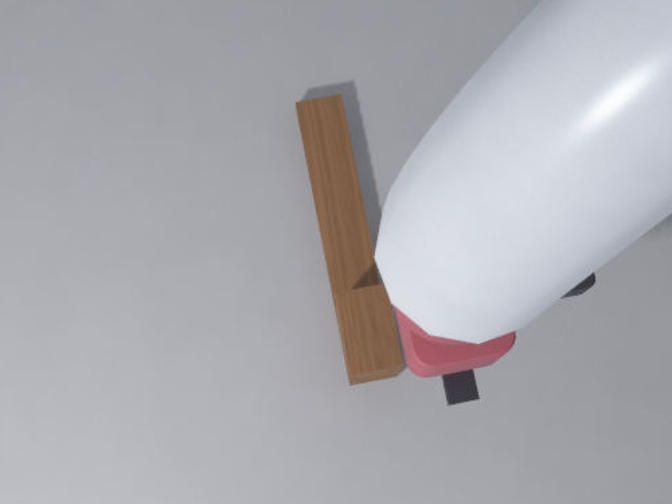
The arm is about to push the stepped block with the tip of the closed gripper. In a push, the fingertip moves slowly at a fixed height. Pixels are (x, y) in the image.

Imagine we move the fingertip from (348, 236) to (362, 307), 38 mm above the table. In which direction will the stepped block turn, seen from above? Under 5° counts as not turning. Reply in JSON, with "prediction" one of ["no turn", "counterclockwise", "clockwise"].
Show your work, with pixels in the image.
In the image, it goes mostly down.
The center of mass is at (357, 288).
The push's line passes through the center of mass.
Pushing down, through the center of mass, slides it with almost no turn.
Answer: {"prediction": "no turn"}
